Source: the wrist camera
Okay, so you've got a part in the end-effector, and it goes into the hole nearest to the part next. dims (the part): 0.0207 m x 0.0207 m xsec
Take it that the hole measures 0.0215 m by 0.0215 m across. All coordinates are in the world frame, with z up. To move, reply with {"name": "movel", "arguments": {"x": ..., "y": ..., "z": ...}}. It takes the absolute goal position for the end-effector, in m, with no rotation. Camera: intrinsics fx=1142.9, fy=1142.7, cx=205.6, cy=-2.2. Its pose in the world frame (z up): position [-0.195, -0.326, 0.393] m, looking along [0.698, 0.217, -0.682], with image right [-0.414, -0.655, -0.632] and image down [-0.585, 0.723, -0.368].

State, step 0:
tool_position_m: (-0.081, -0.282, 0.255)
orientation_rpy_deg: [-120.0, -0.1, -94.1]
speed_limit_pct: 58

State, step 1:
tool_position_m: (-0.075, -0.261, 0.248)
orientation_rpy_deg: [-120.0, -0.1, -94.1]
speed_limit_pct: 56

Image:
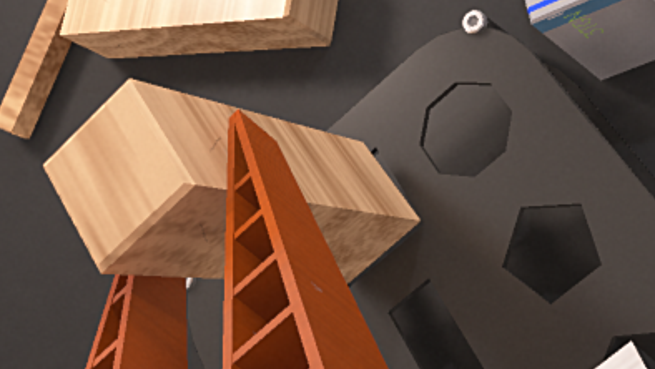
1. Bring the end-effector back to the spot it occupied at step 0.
{"name": "movel", "arguments": {"x": -0.081, "y": -0.282, "z": 0.255}}
